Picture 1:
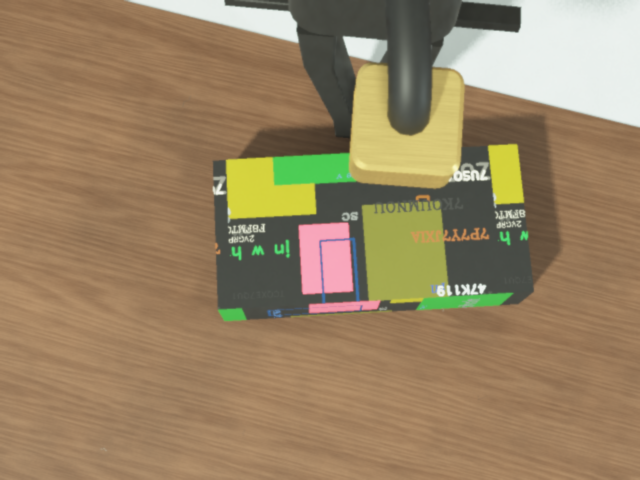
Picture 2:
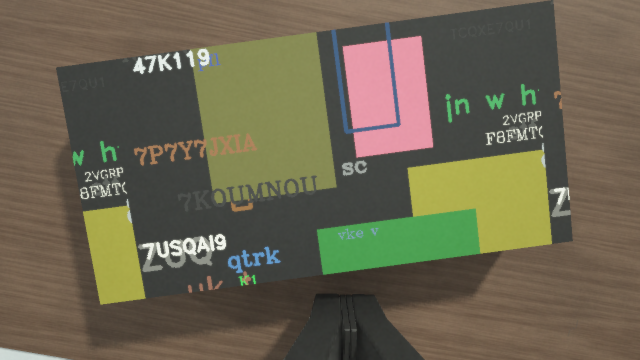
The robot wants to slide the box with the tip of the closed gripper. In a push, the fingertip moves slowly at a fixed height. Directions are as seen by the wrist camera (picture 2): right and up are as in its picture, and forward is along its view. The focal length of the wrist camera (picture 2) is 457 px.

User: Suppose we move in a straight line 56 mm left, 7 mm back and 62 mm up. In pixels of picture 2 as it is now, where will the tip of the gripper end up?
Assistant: (193, 160)

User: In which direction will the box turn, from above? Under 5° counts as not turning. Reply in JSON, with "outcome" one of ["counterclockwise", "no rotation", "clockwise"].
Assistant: {"outcome": "clockwise"}
